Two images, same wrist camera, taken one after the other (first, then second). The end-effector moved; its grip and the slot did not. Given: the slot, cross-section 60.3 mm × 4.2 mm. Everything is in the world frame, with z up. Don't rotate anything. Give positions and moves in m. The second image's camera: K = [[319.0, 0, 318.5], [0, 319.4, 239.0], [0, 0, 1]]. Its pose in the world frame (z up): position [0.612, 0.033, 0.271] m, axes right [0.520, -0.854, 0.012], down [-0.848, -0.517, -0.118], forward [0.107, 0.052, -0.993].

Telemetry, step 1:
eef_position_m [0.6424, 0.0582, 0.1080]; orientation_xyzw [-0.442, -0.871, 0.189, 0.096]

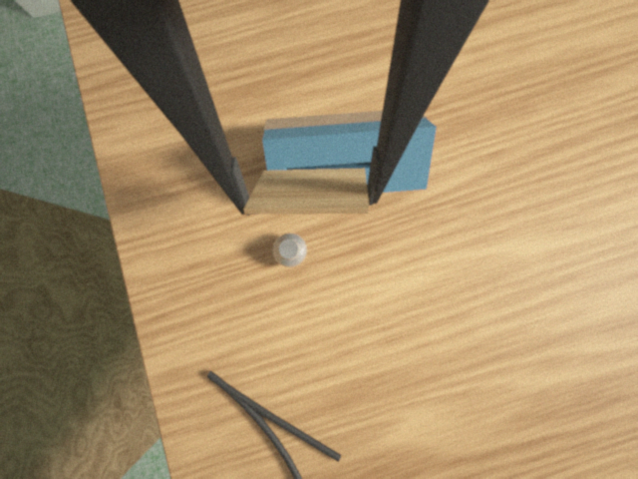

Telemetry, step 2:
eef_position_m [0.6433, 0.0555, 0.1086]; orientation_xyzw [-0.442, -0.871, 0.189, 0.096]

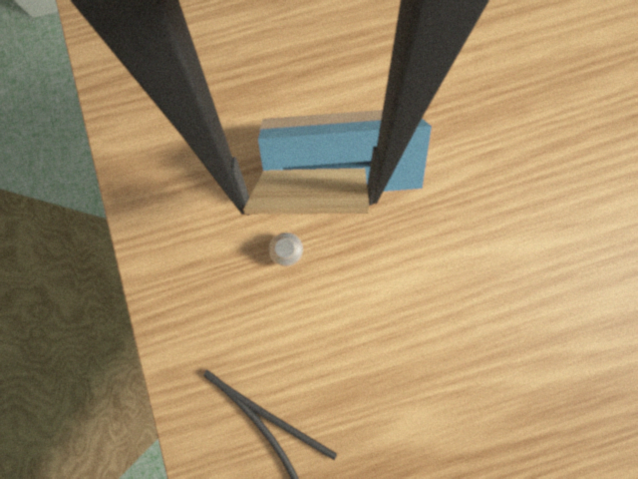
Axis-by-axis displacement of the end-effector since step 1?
[0.0009, -0.0027, 0.0006]
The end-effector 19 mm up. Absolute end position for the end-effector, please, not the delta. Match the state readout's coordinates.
[0.6433, 0.0555, 0.1276]
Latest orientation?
[-0.442, -0.871, 0.189, 0.096]
